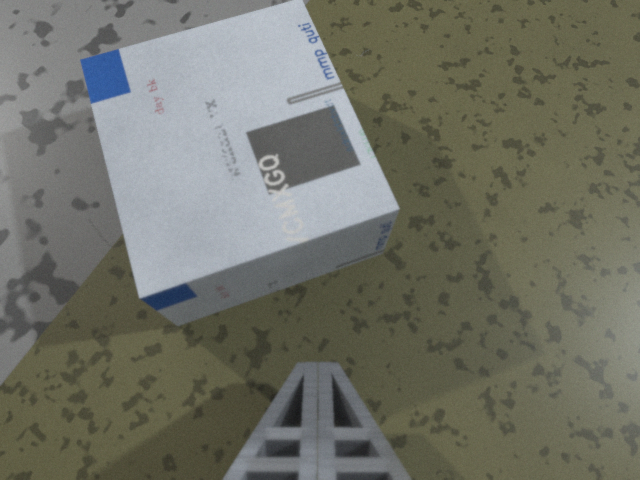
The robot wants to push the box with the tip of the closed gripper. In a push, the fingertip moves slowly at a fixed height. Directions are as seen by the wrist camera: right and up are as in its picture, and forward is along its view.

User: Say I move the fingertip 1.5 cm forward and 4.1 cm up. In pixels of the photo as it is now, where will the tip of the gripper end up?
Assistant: (319, 198)

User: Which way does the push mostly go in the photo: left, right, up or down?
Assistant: up

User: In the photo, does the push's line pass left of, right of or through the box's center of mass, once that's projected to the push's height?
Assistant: Right of it

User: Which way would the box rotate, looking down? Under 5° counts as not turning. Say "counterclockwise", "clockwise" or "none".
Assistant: counterclockwise
